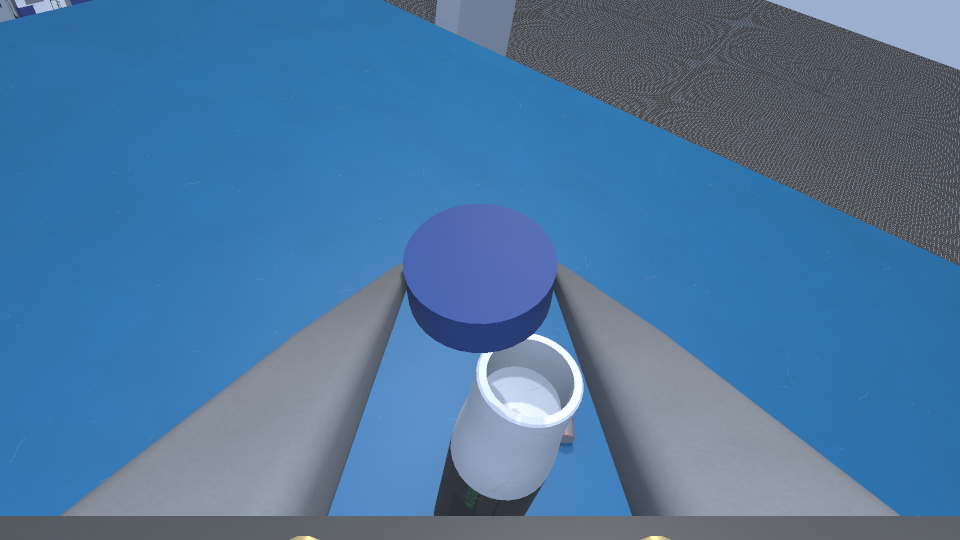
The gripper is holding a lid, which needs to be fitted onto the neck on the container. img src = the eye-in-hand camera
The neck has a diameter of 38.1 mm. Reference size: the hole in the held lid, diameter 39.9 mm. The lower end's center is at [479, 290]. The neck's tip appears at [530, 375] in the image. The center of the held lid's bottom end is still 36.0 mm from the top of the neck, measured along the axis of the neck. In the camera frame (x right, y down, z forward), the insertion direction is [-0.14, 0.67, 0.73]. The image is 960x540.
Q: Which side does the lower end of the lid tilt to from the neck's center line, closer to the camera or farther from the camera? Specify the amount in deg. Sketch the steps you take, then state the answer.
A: Lower end at [479, 290]
10 mm back along its center line: [479, 270]
If it were straight, that would be at [485, 268]
The difference has a component of 3.0 px closer to the camera
At about 2.53 px/mm, that's 3.0 / 2.53 = 1.2 mm
Its upper end leans asin(1.2 / 10) = 7° that way, so its lower end points farther from the camera
=> 7 deg farther
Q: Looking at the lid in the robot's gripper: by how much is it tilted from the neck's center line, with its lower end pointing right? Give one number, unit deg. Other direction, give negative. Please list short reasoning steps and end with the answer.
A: Lower end at [479, 290]
10 mm back along its center line: [479, 270]
If it were straight, that would be at [485, 268]
The difference has a component of 4.0 px left
At about 3.46 px/mm, that's 4.0 / 3.46 = 1.2 mm
Its upper end leans asin(1.2 / 10) = 7° that way, so its lower end points right
=> 7
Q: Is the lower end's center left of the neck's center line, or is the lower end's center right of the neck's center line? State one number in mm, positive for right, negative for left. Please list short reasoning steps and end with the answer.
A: Lower end at [479, 290], neck at [530, 375]
Gap along the axis ≈ 36.0 mm
Pushed straight on, it lands at [465, 357]
Its miss has a component of 68.2 px left
Scale that way ≈ 2.88 px/mm
Offset = 68.2 / 2.88 = 23.7 mm
=> -23.7
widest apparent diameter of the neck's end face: 106 px
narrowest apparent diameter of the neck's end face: 87 px
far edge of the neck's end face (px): [540, 335]
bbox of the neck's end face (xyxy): [478, 333, 581, 424]
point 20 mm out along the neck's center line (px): [543, 342]
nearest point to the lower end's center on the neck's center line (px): [556, 312]
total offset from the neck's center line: 23.7 mm
